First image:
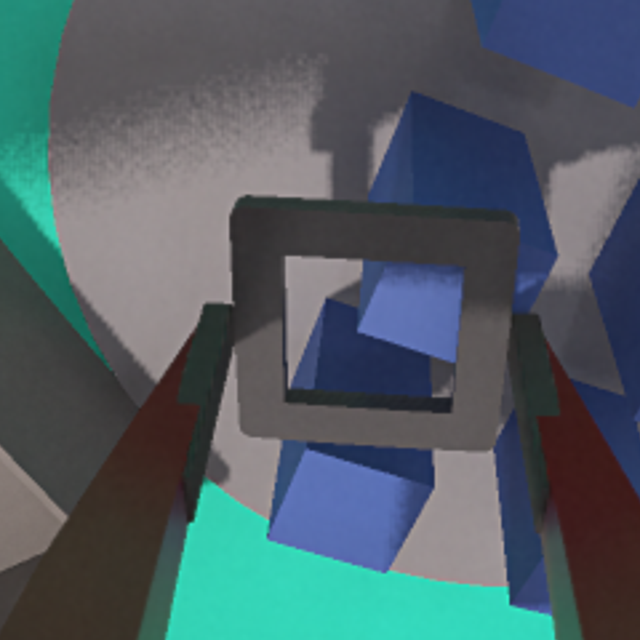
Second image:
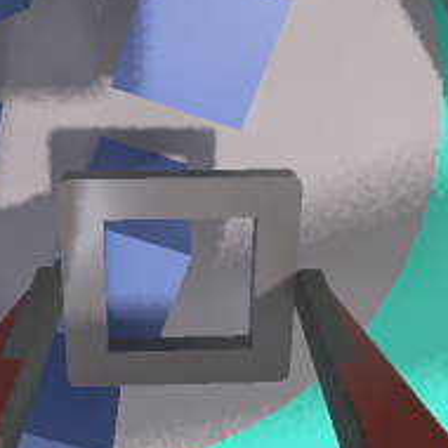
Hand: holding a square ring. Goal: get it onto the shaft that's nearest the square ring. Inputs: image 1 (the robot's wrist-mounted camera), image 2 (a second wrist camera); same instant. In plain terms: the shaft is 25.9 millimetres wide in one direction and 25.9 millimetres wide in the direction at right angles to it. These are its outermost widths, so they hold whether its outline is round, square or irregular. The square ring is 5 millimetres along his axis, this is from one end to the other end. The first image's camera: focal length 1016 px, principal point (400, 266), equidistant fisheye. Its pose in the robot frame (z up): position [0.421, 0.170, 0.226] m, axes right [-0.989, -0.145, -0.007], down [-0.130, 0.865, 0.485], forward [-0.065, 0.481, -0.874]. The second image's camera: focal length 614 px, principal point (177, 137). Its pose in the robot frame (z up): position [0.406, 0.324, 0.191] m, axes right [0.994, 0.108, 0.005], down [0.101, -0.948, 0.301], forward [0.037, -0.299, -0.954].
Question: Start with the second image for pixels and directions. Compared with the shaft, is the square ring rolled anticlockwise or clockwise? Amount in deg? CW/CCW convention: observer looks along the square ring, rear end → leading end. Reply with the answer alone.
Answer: 19° anticlockwise
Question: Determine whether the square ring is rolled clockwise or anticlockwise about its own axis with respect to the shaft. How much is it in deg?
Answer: 19° anticlockwise
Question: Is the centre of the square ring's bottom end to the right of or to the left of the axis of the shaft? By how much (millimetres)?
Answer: 13 mm right
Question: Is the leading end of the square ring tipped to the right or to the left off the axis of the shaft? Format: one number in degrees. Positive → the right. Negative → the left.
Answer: -2
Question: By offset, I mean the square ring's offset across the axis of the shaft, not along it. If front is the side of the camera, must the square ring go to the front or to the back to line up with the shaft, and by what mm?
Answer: To the back, 6 mm.
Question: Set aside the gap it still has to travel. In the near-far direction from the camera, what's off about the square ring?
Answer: It's too near the camera.
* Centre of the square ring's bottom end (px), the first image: (372, 323)
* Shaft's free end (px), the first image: (456, 294)
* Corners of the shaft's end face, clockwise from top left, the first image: (413, 203), (558, 256), (495, 376), (357, 331)
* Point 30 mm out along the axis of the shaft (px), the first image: (464, 401)
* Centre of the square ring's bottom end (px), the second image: (179, 275)
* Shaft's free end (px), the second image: (111, 291)
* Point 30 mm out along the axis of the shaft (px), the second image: (93, 392)
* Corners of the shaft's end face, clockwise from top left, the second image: (68, 218), (191, 256), (151, 358), (34, 324)
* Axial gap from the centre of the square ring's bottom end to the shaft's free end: 2 mm
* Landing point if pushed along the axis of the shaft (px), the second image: (179, 269)
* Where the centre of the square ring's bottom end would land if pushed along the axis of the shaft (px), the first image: (372, 316)
